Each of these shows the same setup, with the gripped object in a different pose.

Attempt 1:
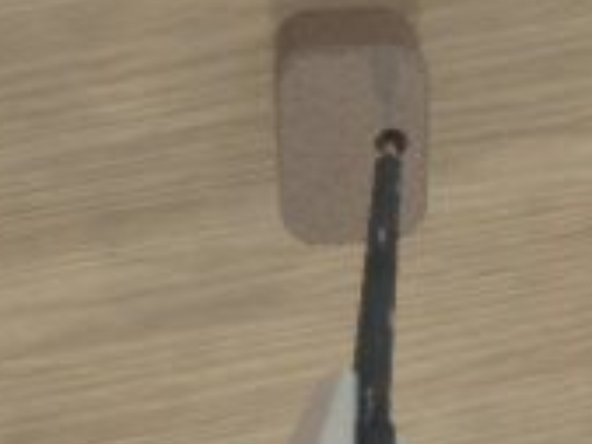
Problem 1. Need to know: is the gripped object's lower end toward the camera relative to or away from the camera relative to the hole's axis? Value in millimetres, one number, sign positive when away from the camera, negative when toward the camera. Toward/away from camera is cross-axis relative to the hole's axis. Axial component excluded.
-1.4
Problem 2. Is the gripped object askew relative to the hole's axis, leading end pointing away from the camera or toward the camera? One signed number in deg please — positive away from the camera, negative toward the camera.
5
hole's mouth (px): [391, 143]
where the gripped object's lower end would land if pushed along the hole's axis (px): [389, 139]
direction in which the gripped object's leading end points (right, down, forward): [0.03, -0.39, 0.92]

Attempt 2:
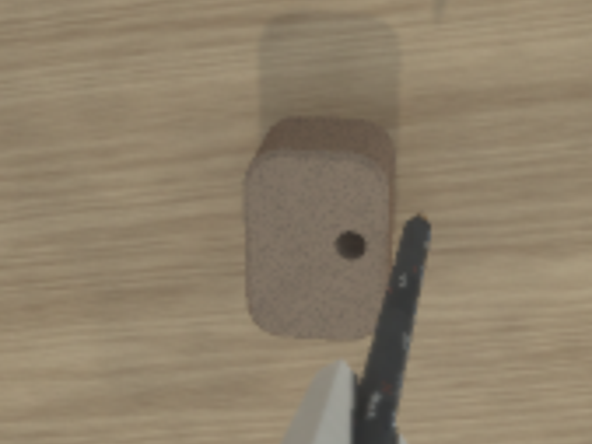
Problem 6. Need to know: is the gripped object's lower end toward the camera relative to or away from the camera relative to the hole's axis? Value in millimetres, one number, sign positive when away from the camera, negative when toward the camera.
-17.7
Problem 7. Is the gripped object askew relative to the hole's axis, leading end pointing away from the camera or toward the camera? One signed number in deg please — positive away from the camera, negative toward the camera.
6
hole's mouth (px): [350, 245]
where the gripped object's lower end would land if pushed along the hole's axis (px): [423, 201]
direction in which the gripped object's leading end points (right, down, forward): [0.09, -0.24, 0.97]

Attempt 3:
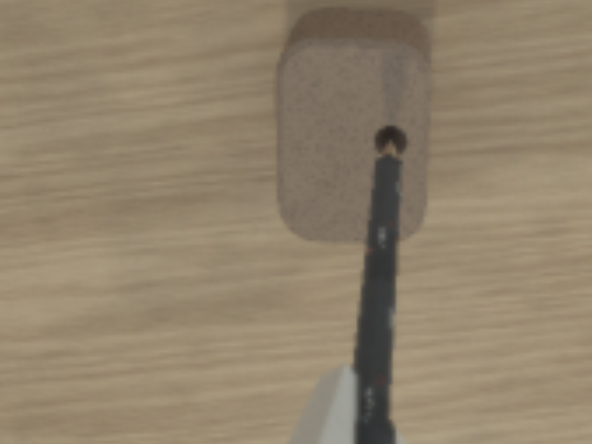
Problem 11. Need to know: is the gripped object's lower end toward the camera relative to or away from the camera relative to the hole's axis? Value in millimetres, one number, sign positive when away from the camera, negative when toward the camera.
0.0
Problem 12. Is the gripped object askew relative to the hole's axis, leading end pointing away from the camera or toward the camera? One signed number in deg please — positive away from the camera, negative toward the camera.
0
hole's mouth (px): [390, 141]
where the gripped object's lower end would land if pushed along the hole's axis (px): [390, 141]
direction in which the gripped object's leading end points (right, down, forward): [0.03, -0.39, 0.92]

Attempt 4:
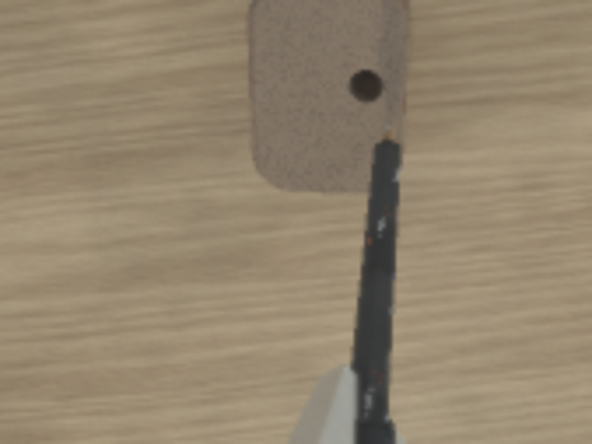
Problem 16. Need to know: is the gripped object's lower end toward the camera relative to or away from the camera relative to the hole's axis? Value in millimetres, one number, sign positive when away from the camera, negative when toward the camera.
10.3
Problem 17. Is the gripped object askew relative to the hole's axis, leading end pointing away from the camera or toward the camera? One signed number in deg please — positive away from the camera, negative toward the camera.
-2
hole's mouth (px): [365, 86]
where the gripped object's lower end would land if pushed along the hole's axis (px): [389, 125]
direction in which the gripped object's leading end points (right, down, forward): [0.03, -0.43, 0.90]

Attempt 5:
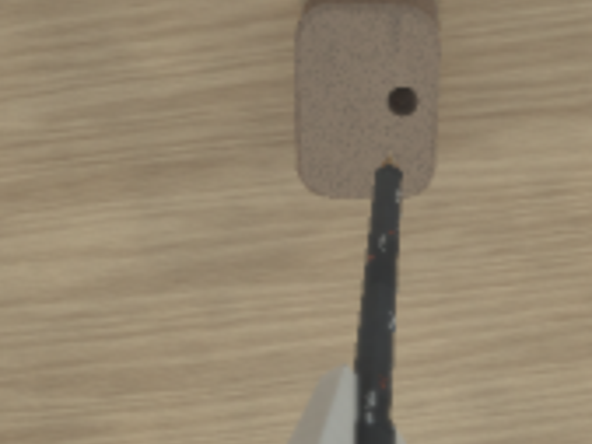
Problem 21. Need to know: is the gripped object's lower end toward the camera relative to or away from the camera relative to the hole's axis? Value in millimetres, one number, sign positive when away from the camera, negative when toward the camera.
7.5
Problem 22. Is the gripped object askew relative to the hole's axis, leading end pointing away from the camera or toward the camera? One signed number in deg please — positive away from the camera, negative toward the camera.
1
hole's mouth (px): [402, 101]
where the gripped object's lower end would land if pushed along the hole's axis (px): [391, 125]
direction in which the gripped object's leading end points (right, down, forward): [0.02, -0.37, 0.93]

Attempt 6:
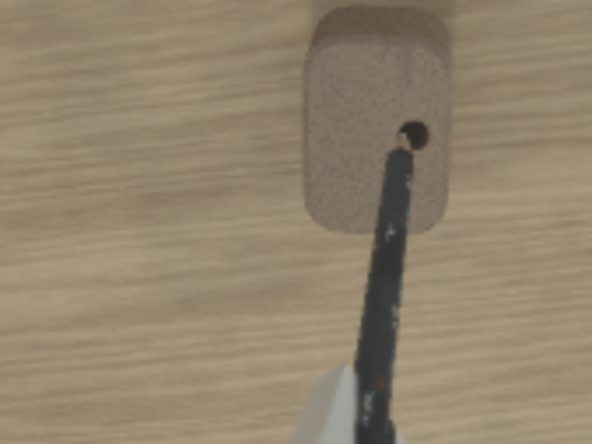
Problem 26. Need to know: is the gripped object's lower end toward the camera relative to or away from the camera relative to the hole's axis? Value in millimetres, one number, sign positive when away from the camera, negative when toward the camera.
-4.2
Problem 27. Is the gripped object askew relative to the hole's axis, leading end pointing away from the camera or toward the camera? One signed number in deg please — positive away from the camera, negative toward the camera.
-1
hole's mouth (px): [413, 135]
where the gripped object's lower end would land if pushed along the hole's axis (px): [404, 121]
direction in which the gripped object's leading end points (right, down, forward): [0.06, -0.41, 0.91]

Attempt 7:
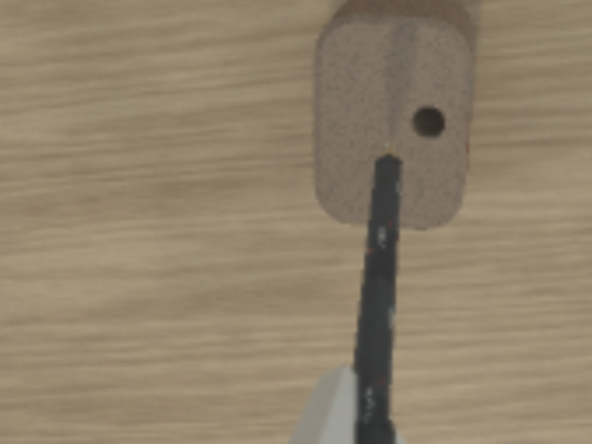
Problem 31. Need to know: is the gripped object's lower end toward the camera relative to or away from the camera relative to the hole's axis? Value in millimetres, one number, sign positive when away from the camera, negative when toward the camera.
8.4
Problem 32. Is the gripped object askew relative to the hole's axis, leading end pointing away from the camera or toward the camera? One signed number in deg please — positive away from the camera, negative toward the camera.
-2
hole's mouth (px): [428, 122]
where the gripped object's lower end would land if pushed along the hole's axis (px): [390, 142]
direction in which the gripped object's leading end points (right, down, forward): [0.03, -0.39, 0.92]

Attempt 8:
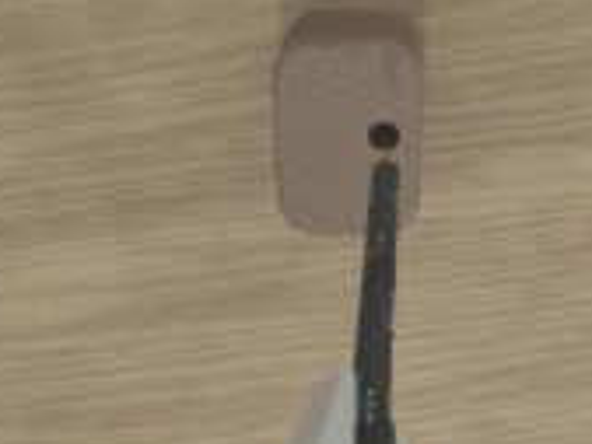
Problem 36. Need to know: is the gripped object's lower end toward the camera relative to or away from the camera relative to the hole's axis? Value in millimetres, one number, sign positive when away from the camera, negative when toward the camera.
-1.0
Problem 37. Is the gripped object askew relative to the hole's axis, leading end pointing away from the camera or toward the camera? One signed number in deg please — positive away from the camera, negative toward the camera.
1
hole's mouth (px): [383, 136]
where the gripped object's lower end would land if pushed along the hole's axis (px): [388, 133]
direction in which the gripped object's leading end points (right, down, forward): [0.02, -0.38, 0.93]
